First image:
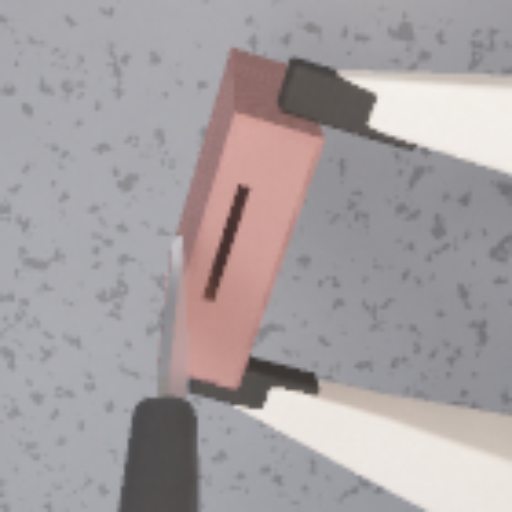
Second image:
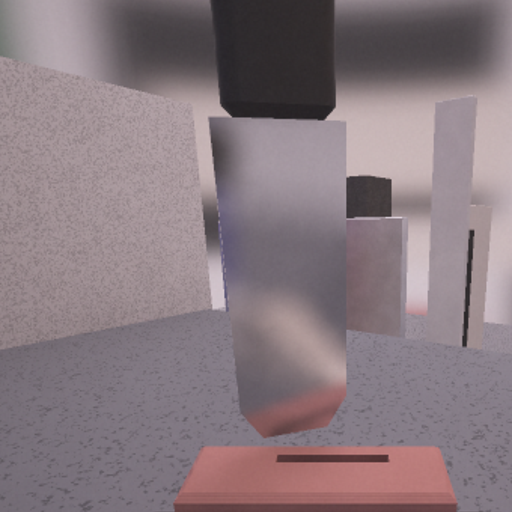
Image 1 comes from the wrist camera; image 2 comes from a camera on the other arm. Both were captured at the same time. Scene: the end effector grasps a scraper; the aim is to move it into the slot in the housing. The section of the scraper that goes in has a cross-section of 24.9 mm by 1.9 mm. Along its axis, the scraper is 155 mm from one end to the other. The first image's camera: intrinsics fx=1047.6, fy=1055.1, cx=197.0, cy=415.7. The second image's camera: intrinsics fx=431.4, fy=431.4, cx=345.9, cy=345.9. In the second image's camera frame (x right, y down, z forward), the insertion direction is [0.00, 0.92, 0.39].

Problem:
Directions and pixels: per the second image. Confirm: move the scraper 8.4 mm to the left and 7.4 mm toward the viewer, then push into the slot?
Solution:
No. That move goes the wrong way. Twist the scraper 19 degrees clockwise, as seen from its tail end. Shift the scraper 8.4 mm to the right and 7.4 mm toward the viewer. Then push it straight in.
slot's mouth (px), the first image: (225, 244)
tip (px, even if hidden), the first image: (182, 281)
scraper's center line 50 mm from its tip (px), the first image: (172, 396)
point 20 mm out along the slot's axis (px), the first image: (226, 282)
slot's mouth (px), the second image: (332, 458)
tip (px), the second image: (295, 431)
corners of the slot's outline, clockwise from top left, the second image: (277, 454), (388, 454), (389, 462), (275, 462)
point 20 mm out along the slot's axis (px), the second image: (331, 380)
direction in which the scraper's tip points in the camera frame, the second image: [0.00, 0.92, 0.38]
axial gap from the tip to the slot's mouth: 2.9 mm
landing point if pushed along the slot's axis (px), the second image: (296, 441)
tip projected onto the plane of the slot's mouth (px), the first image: (182, 275)
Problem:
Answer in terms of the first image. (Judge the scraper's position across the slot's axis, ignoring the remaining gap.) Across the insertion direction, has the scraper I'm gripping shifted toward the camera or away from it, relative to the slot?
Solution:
It has shifted away from the camera.
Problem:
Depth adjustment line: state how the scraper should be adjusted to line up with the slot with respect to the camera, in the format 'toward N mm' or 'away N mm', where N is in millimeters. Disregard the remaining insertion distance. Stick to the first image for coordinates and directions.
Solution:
toward 7.1 mm
